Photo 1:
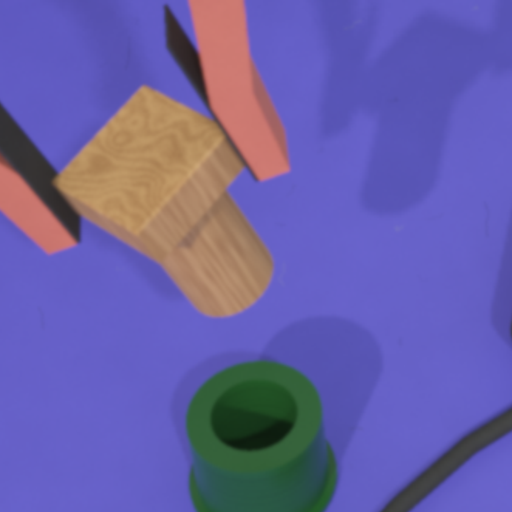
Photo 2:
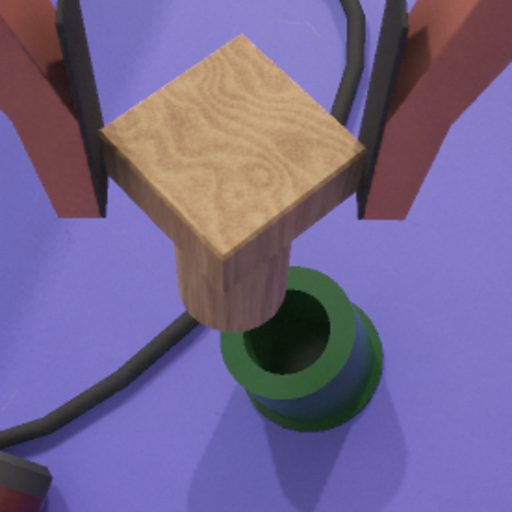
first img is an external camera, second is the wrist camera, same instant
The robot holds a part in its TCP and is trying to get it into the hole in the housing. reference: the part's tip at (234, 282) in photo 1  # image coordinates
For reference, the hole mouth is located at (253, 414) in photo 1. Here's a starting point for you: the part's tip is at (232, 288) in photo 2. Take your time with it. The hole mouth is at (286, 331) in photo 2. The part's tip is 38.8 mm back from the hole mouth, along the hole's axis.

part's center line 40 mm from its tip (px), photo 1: (150, 169)
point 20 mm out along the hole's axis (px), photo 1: (245, 356)
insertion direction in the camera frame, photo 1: [0.02, 0.77, 0.63]
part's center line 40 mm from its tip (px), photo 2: (232, 159)
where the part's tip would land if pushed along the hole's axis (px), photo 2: (287, 350)
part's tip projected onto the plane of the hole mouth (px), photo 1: (252, 398)
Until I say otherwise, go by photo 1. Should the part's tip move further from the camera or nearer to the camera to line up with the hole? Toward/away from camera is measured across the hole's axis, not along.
nearer
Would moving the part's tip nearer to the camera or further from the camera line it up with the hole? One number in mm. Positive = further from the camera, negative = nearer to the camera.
-4.4
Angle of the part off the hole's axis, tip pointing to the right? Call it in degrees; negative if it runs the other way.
18
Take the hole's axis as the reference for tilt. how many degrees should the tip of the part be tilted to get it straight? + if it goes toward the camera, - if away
+4°
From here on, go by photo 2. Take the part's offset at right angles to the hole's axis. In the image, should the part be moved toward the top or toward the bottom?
Top
